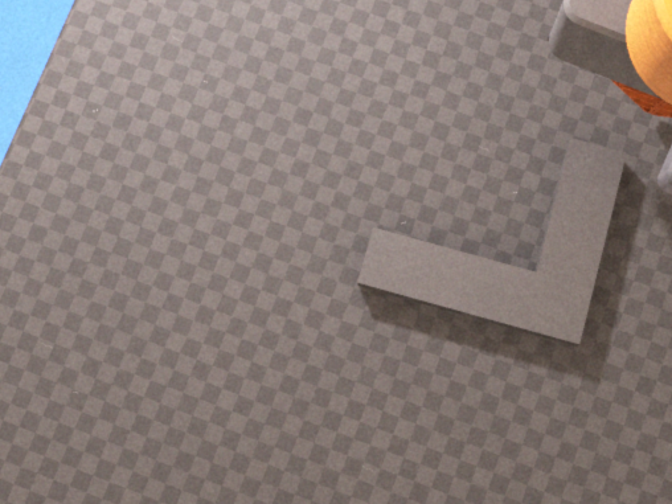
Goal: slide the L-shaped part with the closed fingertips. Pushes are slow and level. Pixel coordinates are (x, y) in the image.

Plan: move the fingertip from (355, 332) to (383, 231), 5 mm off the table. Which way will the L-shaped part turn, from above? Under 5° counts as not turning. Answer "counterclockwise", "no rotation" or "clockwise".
clockwise
